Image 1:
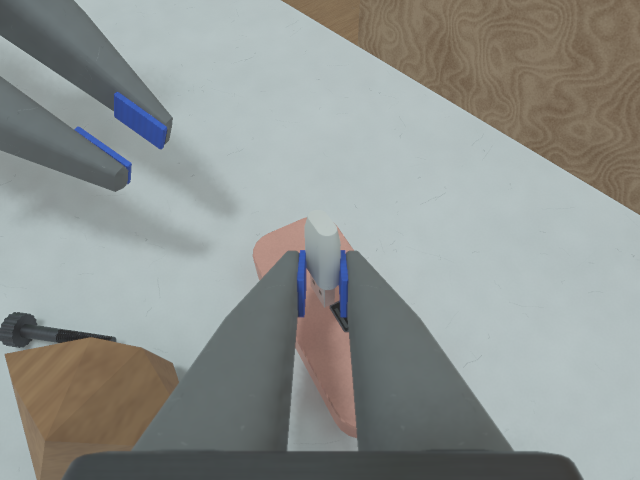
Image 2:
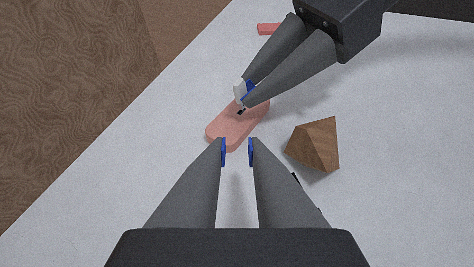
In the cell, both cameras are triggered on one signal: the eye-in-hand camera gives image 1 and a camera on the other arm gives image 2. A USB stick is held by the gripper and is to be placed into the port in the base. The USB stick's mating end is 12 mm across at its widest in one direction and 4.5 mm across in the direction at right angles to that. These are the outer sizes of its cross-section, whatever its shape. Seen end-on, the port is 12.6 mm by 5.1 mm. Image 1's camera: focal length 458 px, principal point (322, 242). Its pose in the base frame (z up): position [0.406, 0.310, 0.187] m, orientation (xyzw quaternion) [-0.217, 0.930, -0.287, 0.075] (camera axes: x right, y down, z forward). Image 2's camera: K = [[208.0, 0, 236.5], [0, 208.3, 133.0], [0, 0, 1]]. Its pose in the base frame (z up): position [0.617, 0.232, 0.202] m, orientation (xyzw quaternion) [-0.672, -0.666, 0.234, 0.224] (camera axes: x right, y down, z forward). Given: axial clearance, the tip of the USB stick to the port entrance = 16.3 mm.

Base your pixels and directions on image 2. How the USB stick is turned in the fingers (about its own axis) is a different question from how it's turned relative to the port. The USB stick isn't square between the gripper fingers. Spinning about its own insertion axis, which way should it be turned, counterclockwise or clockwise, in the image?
clockwise
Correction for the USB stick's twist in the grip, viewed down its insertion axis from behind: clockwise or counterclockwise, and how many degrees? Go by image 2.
Clockwise 27°
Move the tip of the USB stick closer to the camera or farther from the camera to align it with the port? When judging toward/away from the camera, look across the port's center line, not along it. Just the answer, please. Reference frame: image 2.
farther
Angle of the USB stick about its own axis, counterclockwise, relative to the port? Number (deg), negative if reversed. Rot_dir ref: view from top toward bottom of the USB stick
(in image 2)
-1
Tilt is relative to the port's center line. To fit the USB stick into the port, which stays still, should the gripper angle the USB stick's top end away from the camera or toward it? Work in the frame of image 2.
Angle the top end 4 degrees away from the camera.
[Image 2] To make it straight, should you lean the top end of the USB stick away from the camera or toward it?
away
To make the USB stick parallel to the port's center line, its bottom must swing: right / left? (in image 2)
left
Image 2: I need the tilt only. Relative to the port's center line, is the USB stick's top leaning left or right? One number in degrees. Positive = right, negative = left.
-9
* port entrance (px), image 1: (343, 316)
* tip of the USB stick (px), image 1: (322, 294)
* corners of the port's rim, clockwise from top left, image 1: (330, 306), (341, 301), (356, 325), (345, 331)
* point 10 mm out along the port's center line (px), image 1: (344, 305)
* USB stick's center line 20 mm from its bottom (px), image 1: (322, 258)
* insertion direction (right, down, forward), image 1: [0.01, 0.57, 0.82]
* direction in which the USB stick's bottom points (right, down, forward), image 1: [0.00, 0.70, 0.71]
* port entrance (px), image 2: (241, 111)
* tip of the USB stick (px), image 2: (243, 106)
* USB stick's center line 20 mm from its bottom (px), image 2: (241, 94)
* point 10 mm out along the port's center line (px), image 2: (241, 105)
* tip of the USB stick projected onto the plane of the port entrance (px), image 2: (243, 115)
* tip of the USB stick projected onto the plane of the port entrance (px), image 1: (322, 313)
